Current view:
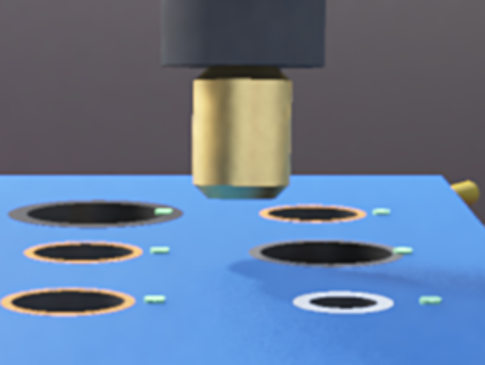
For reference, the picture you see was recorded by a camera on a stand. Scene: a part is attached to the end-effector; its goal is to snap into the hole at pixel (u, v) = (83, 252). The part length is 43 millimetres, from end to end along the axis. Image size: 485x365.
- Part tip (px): (241, 199)
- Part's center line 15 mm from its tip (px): (243, 56)
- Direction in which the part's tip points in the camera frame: [-0.01, 0.99, 0.13]
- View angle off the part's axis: 88 deg
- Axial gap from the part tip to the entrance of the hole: 6 mm
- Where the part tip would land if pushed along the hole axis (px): (240, 255)
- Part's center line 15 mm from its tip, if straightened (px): (242, 57)
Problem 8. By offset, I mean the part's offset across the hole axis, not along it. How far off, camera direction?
2 mm too close to the camera.
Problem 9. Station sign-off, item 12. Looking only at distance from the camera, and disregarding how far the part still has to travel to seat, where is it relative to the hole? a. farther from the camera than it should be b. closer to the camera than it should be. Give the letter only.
b
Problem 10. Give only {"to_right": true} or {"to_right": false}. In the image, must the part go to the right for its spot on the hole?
{"to_right": false}
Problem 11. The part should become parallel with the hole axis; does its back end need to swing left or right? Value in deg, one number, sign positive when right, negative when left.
0
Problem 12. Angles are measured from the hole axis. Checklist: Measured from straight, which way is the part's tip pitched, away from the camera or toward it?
The tip is pitched 7° toward the camera.
